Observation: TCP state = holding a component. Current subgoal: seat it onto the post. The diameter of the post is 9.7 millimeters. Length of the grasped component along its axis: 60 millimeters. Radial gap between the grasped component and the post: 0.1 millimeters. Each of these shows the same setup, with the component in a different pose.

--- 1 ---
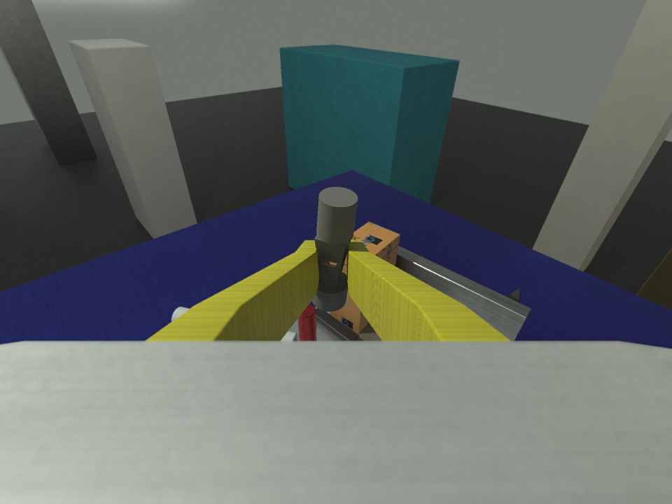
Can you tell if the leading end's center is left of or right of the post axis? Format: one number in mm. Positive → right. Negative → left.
12
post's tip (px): (306, 309)

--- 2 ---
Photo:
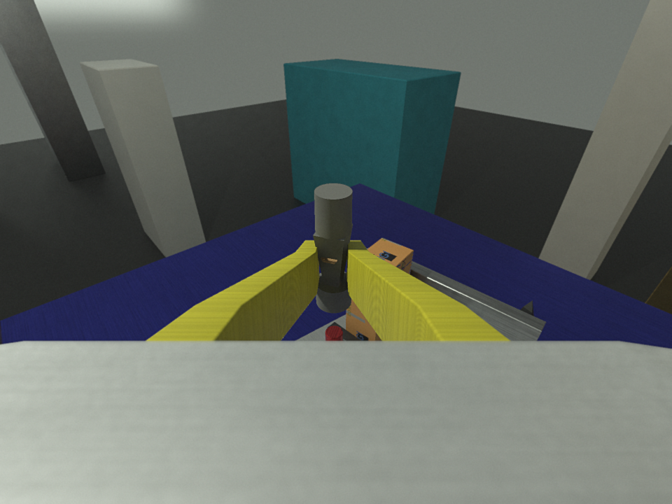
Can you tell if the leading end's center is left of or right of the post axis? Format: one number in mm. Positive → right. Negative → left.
0
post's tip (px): (334, 331)

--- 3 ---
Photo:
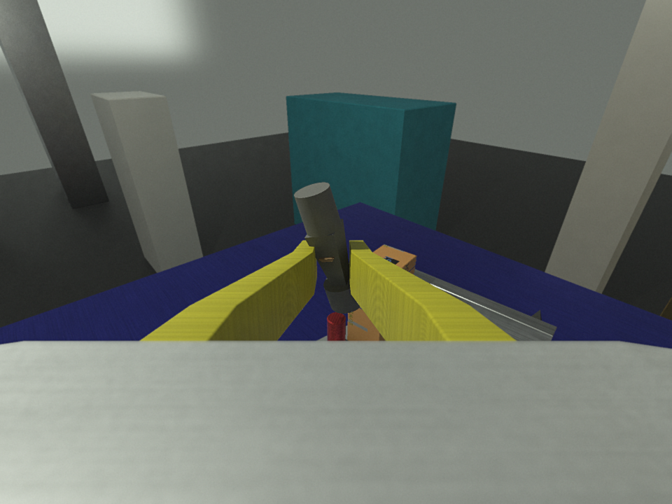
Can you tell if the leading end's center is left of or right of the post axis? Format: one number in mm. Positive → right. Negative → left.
6
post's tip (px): (336, 317)

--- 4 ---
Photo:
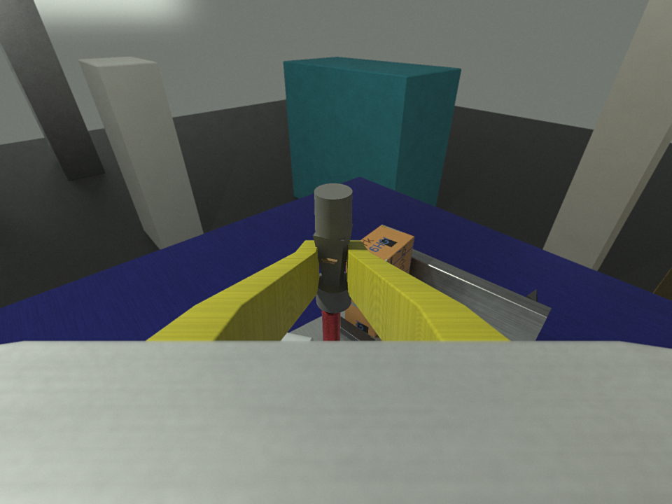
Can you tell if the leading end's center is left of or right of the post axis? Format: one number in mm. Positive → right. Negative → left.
1
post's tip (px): (331, 308)

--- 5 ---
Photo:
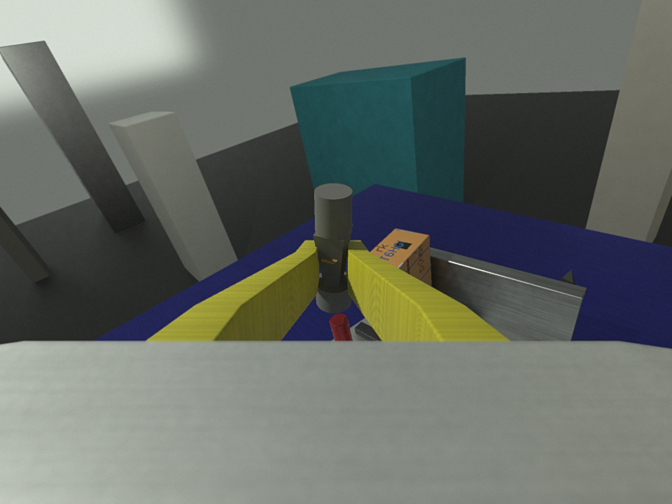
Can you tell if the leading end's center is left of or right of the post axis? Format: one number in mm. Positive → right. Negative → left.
0
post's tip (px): (338, 319)

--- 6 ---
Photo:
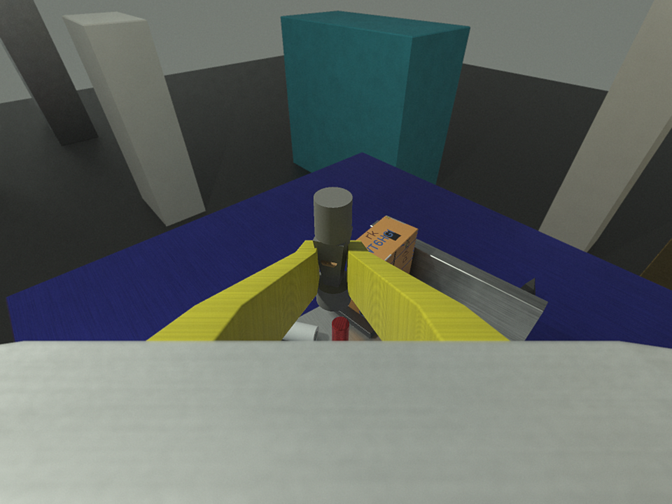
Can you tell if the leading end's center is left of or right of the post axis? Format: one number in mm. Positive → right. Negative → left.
-4
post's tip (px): (340, 322)

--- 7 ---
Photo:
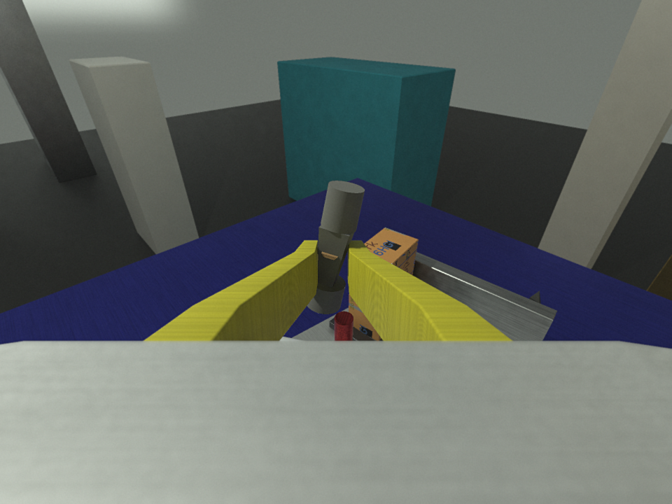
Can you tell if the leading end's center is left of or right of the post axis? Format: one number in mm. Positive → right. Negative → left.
-10
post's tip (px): (344, 317)

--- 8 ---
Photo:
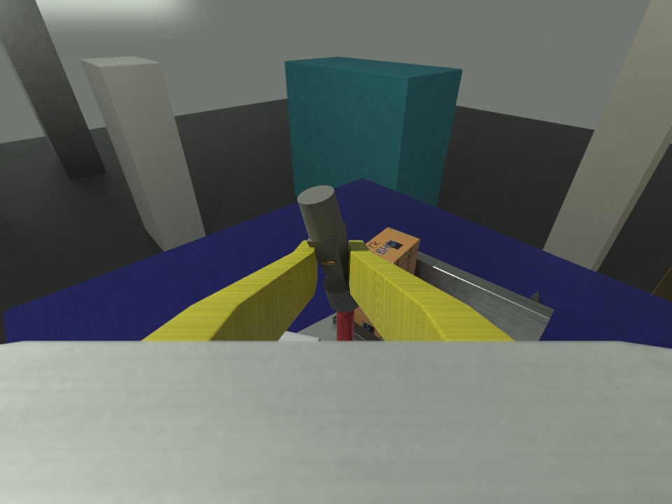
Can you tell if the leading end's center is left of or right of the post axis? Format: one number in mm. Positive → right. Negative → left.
0
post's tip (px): (345, 310)
